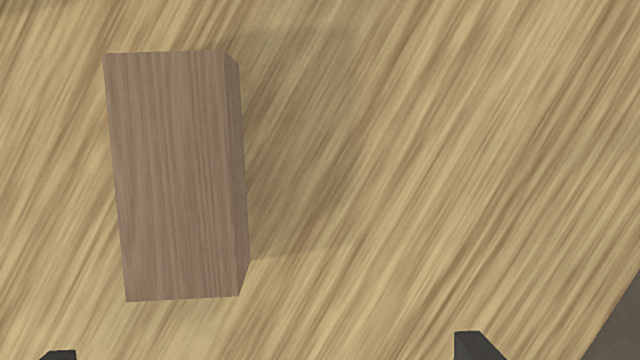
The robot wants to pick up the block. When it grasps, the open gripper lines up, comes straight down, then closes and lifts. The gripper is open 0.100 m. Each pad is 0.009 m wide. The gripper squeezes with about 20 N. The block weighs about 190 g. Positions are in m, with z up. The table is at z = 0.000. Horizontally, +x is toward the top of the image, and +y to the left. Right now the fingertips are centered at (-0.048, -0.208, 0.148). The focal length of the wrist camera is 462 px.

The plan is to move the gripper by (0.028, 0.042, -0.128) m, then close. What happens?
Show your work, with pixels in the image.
Open fingertips: (108, 188) and (299, 181)
Their height above the table: 0.020 m
Way in: clear.
The fingers overlap it by 0.034 m from their tips.
Width at the pads: 0.052 m
Once gripped, the pads press on it head-on.
Weight: about 190 g
Center of mass: (187, 172), 0.008 m horizontally from the middle of where it's gripped
The pads can hold that.
Answer: It's held firmly, and lifts cleanly.
